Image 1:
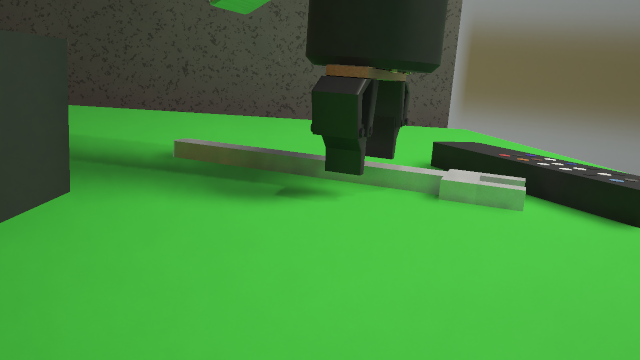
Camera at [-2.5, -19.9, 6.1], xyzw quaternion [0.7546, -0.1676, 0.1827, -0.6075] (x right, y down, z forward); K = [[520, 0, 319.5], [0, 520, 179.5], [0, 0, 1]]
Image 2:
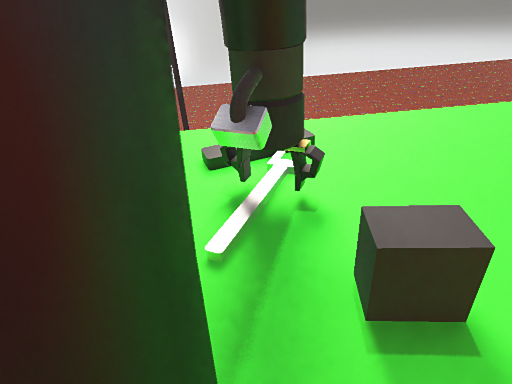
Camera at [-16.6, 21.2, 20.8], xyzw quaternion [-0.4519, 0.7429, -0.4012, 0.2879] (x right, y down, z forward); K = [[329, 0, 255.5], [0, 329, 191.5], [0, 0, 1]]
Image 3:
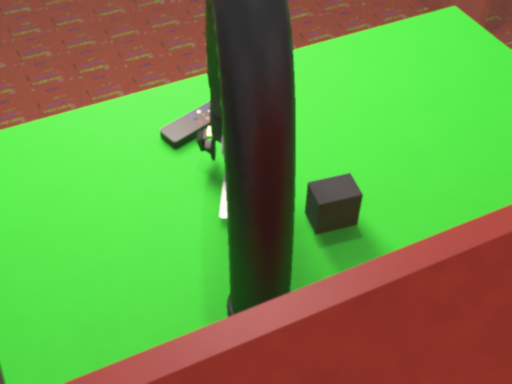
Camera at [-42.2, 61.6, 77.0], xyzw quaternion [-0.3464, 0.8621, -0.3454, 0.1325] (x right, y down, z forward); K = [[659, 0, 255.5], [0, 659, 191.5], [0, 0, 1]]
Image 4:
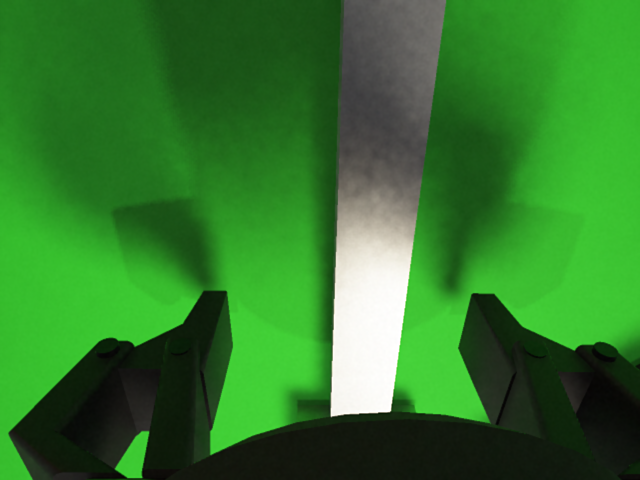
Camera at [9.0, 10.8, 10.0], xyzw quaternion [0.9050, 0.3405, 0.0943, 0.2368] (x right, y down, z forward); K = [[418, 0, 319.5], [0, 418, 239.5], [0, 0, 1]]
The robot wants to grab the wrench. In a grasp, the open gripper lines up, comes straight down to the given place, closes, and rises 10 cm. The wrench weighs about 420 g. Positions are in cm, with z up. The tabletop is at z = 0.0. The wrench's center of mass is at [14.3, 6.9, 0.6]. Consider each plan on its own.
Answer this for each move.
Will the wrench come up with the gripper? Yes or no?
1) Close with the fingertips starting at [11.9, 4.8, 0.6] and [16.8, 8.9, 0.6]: Yes
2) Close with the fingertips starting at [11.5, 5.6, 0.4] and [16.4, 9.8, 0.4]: Yes
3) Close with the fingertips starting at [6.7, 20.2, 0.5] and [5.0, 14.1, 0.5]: No
